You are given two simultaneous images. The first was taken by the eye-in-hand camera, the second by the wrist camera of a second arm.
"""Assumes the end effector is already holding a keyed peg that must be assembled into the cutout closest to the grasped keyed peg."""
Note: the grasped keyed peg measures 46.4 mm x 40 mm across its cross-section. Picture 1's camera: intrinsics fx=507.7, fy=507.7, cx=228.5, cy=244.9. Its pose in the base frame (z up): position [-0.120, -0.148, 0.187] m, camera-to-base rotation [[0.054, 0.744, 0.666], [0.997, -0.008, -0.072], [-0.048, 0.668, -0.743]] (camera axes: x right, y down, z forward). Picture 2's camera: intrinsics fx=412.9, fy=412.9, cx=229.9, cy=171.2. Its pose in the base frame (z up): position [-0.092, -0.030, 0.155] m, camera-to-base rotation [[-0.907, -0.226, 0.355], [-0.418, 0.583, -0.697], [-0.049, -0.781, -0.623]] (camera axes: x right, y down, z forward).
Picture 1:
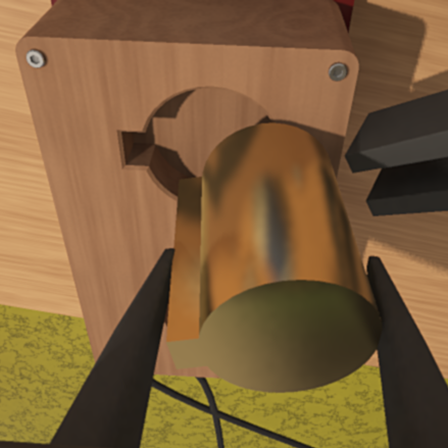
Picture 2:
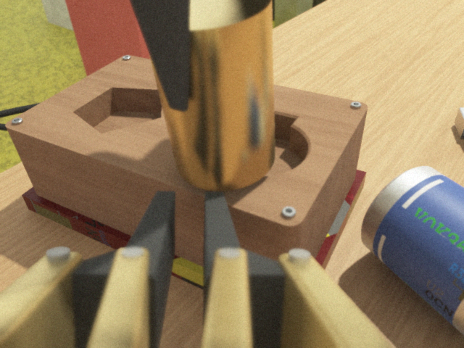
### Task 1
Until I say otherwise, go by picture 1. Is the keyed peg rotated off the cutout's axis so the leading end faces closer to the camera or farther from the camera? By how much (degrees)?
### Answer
0°
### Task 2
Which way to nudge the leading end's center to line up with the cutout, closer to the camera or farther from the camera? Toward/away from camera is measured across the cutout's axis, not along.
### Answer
closer
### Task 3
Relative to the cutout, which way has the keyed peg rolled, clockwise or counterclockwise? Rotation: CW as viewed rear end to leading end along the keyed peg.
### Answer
counterclockwise
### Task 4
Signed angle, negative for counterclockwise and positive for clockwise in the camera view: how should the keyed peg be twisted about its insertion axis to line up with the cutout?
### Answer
10°
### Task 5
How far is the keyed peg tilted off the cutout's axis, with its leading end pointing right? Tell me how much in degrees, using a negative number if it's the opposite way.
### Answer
-4
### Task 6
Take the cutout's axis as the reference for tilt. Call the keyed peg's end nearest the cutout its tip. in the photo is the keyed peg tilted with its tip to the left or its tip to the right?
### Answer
left
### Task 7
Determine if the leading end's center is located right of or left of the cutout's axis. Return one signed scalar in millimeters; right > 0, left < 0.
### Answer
+17.3
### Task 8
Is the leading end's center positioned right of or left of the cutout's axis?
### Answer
right
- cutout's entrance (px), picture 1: [211, 154]
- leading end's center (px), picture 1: [267, 181]
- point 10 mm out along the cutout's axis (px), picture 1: [209, 173]
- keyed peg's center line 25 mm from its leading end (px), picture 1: [274, 235]
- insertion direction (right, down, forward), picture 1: [0.05, -0.67, 0.74]
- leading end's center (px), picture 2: [225, 155]
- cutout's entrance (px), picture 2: [259, 144]
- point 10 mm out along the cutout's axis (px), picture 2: [259, 124]
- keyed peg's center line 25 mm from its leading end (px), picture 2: [218, 102]
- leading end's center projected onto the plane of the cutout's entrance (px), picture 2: [225, 162]
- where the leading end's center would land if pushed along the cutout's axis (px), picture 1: [266, 175]
